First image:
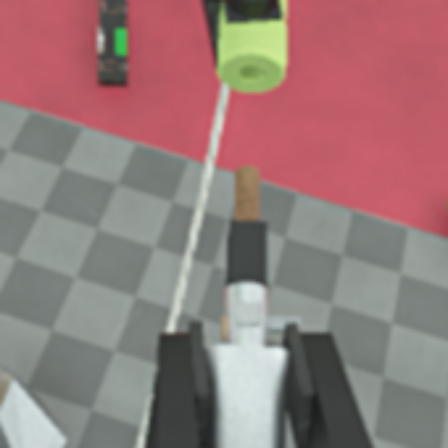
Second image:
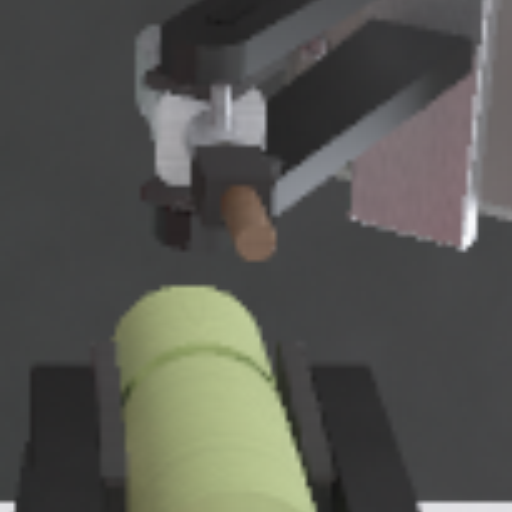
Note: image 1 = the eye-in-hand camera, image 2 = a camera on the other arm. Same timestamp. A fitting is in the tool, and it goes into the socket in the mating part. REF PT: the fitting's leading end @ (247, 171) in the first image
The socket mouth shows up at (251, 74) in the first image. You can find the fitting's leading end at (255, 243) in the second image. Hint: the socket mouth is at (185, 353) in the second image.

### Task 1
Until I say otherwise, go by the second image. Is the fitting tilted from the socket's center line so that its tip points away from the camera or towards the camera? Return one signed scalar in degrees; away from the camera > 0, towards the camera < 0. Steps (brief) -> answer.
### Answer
Tip at (255, 243)
30 mm back along its center line: (214, 144)
If it were straight, that would be at (222, 148)
The difference has a component of 6.8 px towards the camera
At about 7.96 px/mm, that's 6.8 / 7.96 = 0.9 mm
Its rear end leans asin(0.9 / 30) = 2° that way, so its tip points away from the camera
Final answer: +2
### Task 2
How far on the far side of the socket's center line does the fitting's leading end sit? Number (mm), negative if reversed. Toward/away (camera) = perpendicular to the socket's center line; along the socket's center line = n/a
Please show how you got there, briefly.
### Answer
The second image: tip at (255, 243), socket at (185, 353)
The first image: tip at (247, 171), socket at (251, 74)
Let g be the gap along the axis, d the offset away from the second image's camera, and s the offset to the right in the second image
s ≈ 9.1 mm
In the second image it looks 9.3 mm out along the axis: 0.44 g - 0.9 d + 0.06 s = 9.3
In the first image it looks 16.4 mm out along the axis: 0.8 g - 0.22 d - 0.56 s = 16.4
Solving: g = 28.0 mm, d = 3.9 mm
Final answer: +3.9
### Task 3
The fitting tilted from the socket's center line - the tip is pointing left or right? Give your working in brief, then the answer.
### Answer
Tip at (255, 243)
30 mm back along its center line: (214, 144)
If it were straight, that would be at (222, 148)
The difference has a component of 6.7 px left
At about 8.43 px/mm, that's 6.7 / 8.43 = 0.8 mm
Its rear end leans asin(0.8 / 30) = 2° that way, so its tip points right
Final answer: Right
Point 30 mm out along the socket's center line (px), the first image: (247, 209)
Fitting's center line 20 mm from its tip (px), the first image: (246, 282)
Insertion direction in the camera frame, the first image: [0.06, -0.85, 0.52]
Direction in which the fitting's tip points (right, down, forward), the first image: [0.04, -0.87, 0.49]
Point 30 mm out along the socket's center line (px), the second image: (158, 226)
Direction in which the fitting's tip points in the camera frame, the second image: [0.08, 0.27, -0.96]
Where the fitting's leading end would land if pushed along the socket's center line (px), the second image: (299, 364)
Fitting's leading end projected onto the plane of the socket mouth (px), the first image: (250, 41)
